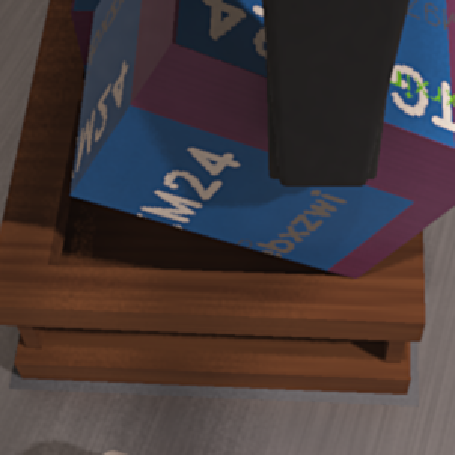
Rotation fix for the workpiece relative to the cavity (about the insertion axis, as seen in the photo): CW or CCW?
CW
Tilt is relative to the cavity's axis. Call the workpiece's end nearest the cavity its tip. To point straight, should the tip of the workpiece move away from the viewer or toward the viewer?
toward
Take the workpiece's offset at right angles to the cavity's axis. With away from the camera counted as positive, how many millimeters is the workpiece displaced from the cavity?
-3 mm
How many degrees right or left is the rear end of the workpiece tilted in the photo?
29° right.
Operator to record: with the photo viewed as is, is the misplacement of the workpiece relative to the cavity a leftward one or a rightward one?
Rightward
